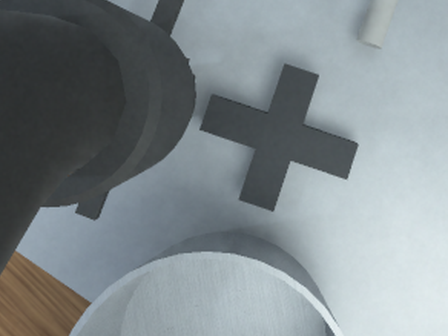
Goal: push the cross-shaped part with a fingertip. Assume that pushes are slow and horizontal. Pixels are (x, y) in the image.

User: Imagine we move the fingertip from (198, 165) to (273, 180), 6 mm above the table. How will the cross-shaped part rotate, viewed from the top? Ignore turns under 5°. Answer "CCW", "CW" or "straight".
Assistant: CCW
